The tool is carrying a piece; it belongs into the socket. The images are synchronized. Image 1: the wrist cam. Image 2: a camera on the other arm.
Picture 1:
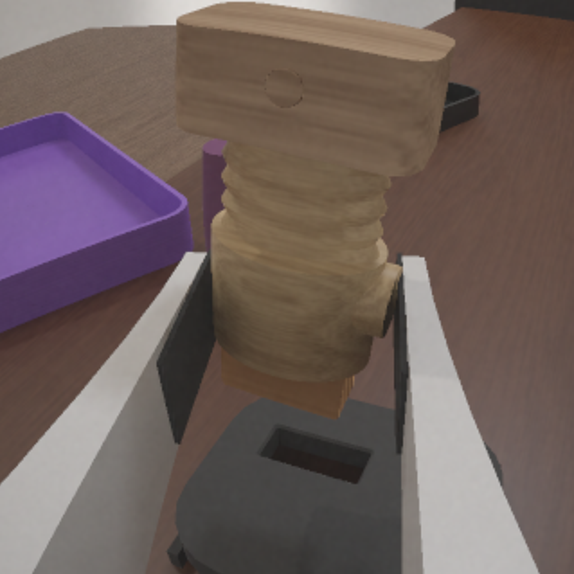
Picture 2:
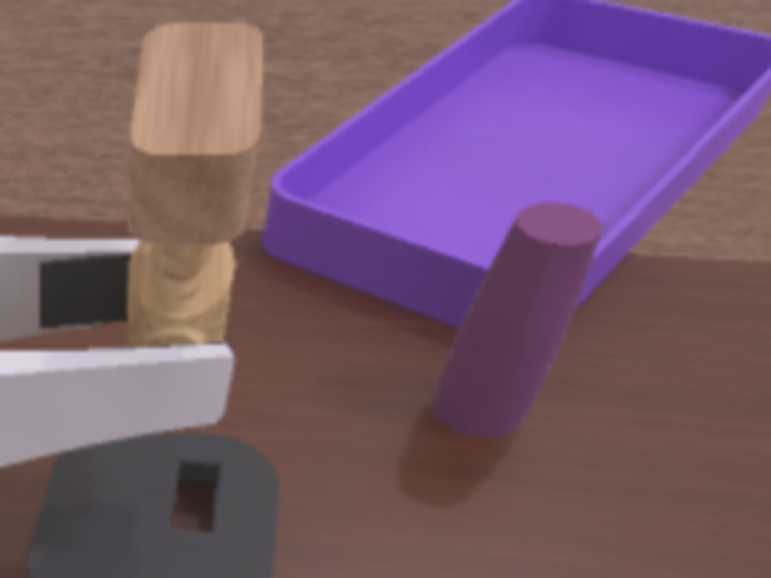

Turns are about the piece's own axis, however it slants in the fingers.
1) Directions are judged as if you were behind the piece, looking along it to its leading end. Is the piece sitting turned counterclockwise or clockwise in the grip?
Clockwise

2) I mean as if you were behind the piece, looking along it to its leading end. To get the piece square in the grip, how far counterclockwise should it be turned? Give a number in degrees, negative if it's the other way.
15
